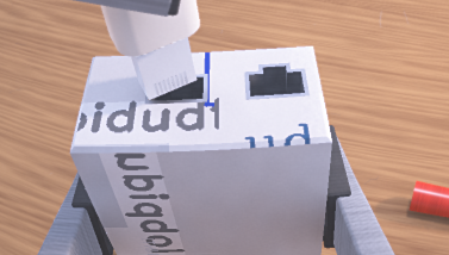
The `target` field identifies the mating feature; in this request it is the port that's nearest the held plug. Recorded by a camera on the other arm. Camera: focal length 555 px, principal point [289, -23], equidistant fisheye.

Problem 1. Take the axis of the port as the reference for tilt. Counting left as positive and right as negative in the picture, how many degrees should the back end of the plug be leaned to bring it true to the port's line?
-3°

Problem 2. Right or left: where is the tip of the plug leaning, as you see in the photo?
right

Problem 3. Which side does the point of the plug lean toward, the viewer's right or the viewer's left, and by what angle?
The viewer's right, 3°

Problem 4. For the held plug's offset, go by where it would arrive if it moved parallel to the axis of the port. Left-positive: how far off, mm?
1.7 mm

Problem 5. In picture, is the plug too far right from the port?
No

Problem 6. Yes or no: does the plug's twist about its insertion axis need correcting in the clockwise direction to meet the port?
Yes
